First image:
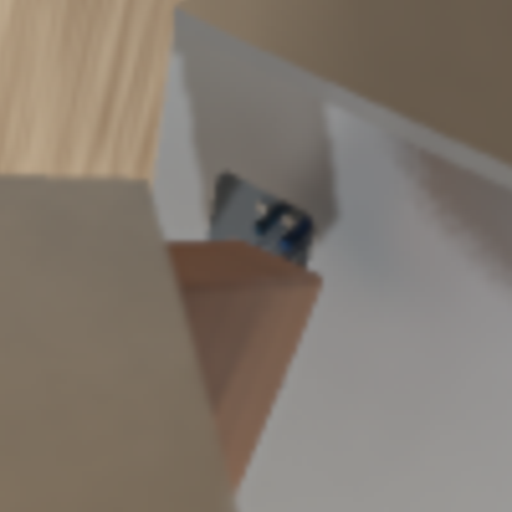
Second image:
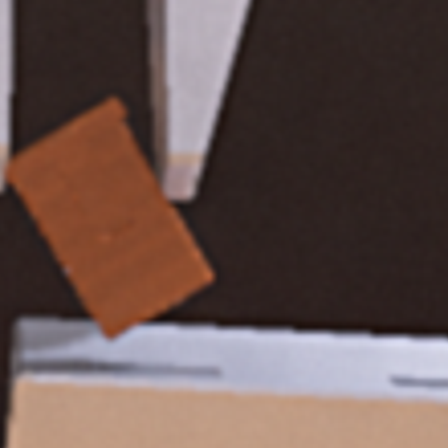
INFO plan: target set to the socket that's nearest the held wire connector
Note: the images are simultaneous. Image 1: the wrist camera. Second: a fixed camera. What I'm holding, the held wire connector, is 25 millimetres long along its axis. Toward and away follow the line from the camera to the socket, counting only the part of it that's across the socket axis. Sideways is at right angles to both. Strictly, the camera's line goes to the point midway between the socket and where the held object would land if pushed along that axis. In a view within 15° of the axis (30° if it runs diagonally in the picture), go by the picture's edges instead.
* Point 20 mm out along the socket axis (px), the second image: (167, 205)
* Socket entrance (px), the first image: (250, 284)
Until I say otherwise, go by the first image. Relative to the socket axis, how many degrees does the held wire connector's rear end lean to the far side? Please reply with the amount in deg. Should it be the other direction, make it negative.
-30
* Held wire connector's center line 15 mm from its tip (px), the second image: (97, 203)
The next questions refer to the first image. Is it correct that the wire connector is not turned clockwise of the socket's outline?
Yes
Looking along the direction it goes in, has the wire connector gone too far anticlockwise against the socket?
Yes
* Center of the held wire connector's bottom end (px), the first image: (235, 368)
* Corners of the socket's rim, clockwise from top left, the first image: (218, 166), (317, 217), (281, 394), (190, 343)
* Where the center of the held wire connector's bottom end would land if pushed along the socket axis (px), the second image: (155, 364)
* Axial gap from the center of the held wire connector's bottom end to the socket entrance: 7 mm
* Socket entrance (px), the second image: (156, 369)
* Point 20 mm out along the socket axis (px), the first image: (46, 458)
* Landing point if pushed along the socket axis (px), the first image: (299, 309)
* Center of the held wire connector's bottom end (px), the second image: (158, 308)
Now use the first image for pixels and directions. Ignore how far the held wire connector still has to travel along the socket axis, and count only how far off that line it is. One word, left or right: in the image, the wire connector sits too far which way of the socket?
right
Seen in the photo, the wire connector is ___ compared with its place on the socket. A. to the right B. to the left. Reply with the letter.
A
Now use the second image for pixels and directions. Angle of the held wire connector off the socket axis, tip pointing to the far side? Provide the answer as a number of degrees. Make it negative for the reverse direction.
3
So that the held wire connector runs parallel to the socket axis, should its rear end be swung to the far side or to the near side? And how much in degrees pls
3 degrees to the far side
